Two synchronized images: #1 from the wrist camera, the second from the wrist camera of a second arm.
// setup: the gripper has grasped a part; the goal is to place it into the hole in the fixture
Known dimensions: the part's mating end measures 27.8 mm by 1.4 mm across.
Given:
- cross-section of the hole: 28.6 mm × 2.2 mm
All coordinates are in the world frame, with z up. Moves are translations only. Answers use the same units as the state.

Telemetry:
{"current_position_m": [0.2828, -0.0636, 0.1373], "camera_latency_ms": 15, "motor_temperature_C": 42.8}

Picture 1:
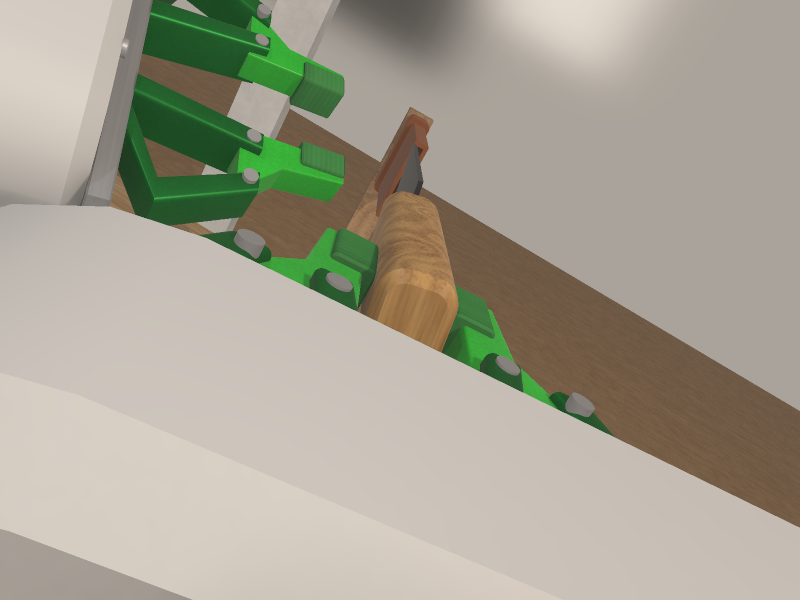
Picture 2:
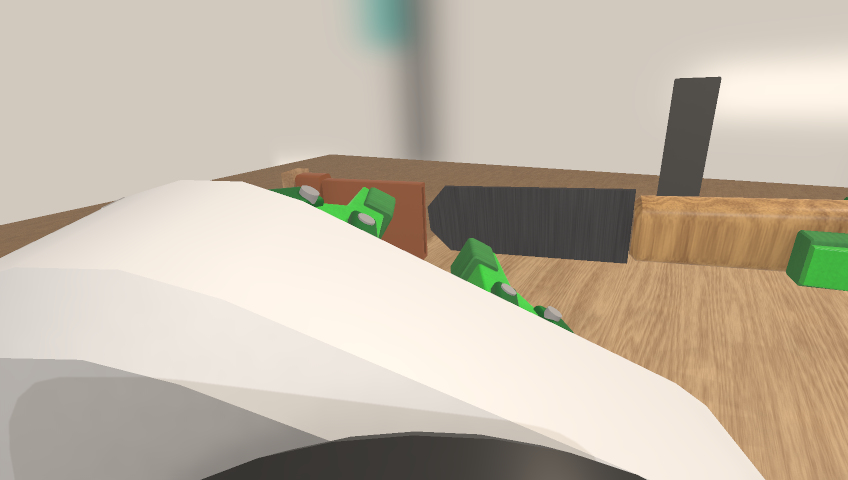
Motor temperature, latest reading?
42.8 C
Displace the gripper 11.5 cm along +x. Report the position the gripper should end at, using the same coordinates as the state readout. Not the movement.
[0.3978, -0.0636, 0.1373]
